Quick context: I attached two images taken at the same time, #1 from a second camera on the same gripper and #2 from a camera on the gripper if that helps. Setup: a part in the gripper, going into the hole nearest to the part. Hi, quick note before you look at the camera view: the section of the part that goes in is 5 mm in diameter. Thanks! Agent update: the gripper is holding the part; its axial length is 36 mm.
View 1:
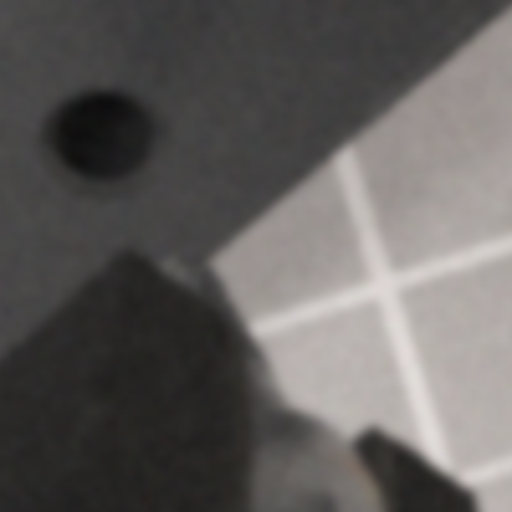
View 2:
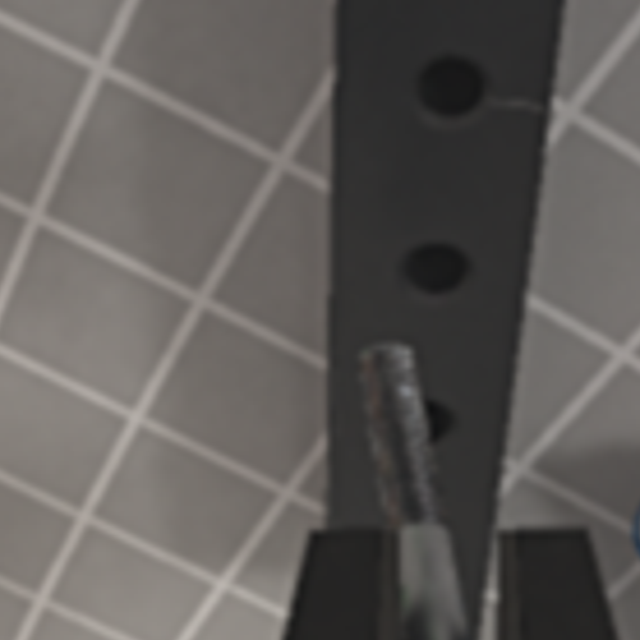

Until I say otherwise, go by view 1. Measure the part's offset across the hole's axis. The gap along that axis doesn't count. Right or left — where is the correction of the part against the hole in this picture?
Left

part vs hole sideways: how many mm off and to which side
4 mm, right

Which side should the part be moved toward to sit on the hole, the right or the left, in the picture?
left

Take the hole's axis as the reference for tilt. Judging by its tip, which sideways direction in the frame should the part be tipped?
Right

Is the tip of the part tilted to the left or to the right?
The tip is tilted to the left.

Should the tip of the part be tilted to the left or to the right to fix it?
The tip should be tilted to the right.

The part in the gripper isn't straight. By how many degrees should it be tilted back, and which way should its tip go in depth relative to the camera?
18°, tip toward the camera

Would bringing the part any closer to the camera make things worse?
No

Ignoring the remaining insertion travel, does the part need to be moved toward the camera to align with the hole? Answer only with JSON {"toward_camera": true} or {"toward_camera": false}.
{"toward_camera": true}

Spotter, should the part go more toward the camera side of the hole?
Yes
